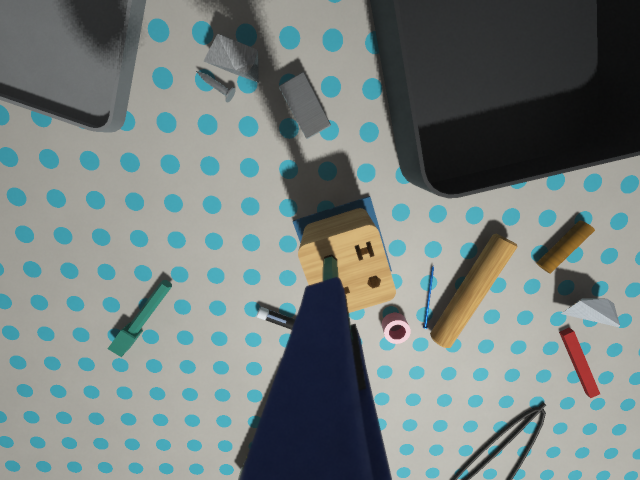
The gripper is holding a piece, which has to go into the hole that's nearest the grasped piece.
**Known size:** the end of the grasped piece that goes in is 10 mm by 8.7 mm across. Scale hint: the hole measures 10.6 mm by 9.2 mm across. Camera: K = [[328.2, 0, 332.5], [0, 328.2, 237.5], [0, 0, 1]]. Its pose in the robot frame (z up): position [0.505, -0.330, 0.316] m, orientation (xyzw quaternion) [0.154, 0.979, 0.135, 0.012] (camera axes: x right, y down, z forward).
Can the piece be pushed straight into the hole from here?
Yes. It's lined up and straight, so push it straight in.
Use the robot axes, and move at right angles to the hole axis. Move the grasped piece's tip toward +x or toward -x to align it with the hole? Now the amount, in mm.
0.2 mm -x
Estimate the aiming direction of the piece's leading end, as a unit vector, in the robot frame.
[0.00, 0.00, -1.00]
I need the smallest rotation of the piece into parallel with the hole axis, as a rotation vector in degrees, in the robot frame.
[0, 0, 0]
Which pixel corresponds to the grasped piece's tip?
(329, 263)
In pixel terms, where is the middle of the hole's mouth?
(330, 261)
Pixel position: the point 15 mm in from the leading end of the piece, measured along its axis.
(330, 271)
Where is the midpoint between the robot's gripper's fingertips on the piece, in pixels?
(333, 315)
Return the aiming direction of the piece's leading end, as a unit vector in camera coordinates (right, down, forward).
[-0.02, -0.27, 0.96]
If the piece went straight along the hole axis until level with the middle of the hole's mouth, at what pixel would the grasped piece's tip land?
(329, 261)
